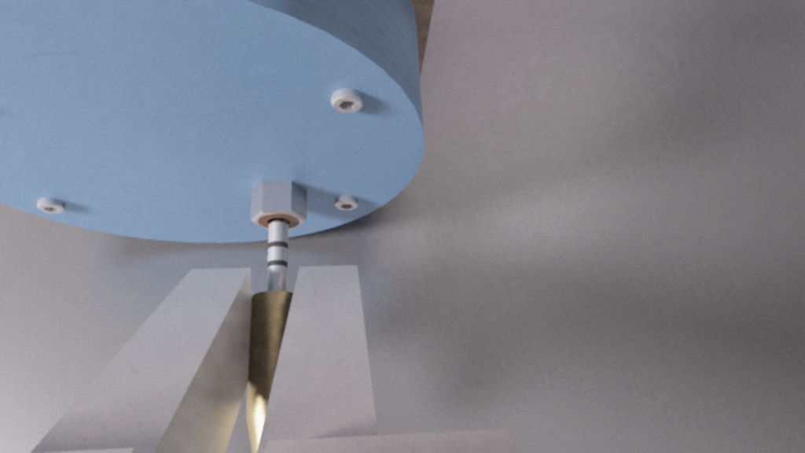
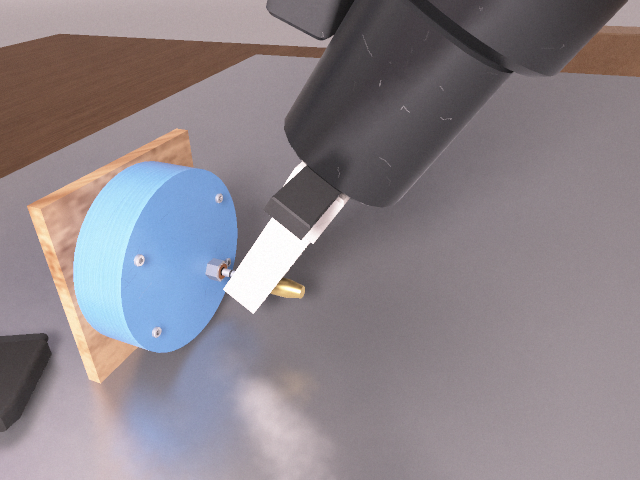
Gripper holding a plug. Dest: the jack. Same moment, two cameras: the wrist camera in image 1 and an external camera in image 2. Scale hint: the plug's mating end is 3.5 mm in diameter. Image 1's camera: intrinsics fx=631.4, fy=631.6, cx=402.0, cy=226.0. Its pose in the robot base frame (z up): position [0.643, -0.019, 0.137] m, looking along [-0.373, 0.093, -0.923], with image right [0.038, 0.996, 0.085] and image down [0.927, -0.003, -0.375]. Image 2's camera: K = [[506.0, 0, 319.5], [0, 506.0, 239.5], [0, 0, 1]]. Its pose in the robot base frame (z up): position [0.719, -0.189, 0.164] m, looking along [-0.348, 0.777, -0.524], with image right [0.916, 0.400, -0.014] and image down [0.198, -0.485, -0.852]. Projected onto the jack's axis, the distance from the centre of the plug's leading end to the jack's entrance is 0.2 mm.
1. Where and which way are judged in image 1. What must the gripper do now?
It's lined up and straight, so guide it straight in.
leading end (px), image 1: (278, 222)
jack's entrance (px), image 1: (278, 221)
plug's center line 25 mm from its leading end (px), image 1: (274, 360)
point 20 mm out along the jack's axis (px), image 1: (276, 330)
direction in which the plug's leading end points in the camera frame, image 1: [-0.04, -0.93, 0.37]
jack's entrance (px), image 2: (222, 271)
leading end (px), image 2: (223, 271)
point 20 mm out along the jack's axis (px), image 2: (260, 280)
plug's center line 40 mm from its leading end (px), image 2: (300, 291)
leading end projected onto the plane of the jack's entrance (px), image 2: (222, 271)
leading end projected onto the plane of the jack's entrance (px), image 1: (278, 222)
